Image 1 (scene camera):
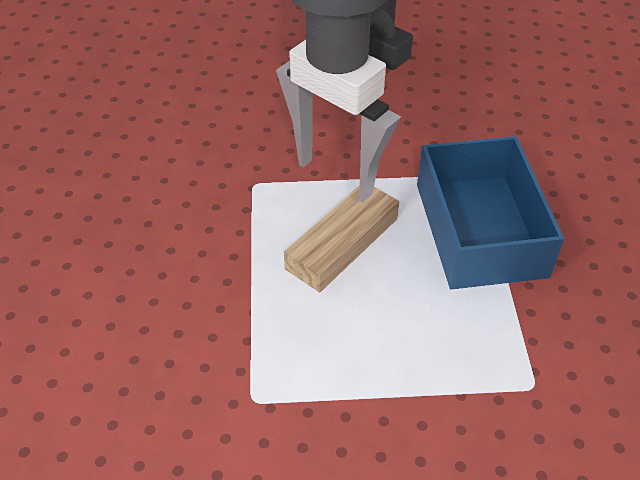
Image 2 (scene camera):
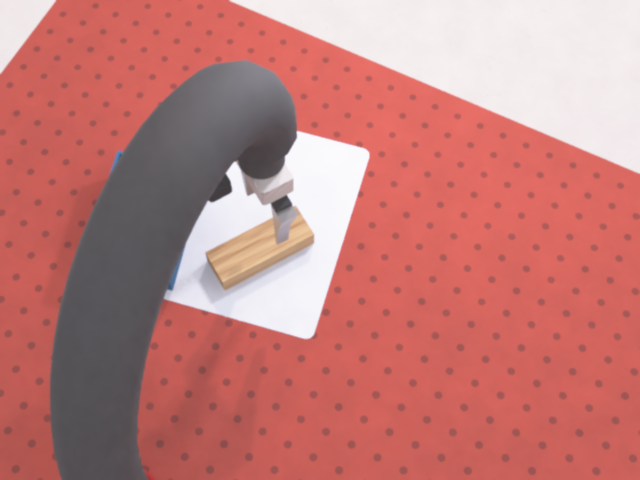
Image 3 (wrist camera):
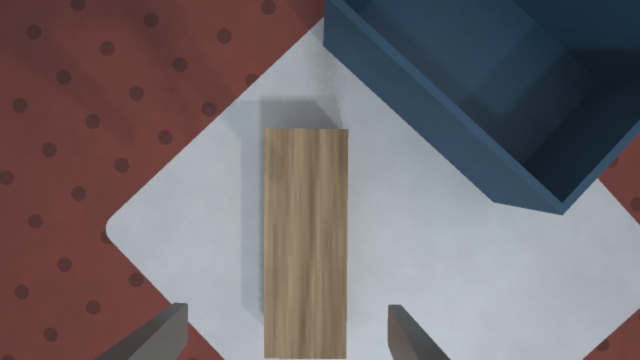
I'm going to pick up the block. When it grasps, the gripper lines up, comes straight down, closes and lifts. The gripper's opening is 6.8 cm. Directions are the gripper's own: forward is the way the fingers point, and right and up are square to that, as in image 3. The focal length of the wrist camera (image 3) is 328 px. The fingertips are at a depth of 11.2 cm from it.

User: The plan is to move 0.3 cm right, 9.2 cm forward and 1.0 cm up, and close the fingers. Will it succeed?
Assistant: Yes.
